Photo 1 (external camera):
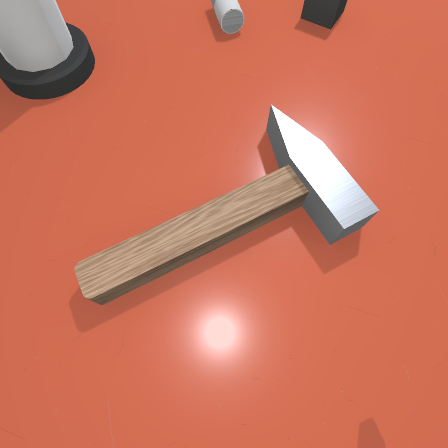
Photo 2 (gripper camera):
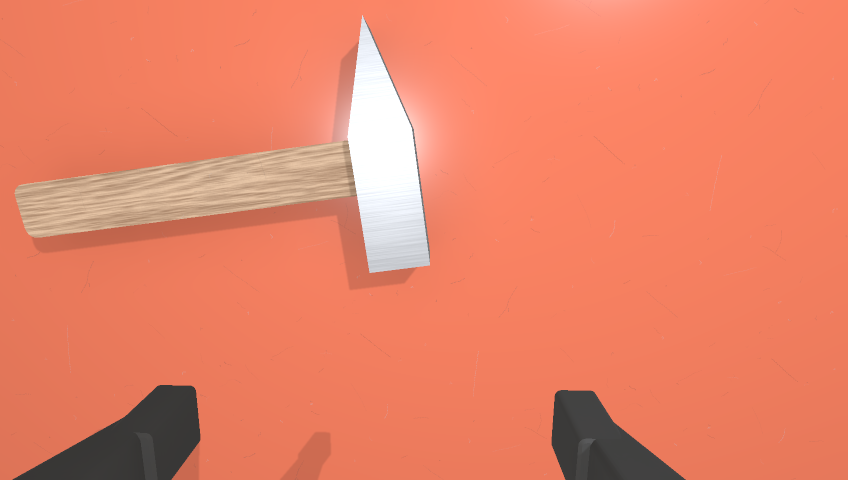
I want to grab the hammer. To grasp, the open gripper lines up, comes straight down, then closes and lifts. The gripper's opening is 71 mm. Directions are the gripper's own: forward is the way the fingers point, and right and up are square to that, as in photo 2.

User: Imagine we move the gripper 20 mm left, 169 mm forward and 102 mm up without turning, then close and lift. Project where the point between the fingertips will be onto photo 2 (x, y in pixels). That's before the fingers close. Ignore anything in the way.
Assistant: [367, 35]

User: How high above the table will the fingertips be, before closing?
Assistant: 8 mm

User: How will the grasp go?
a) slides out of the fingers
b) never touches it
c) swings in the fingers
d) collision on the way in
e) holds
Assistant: c

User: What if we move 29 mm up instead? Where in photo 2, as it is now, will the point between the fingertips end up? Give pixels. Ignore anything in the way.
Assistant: [371, 276]

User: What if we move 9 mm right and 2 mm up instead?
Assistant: [420, 407]
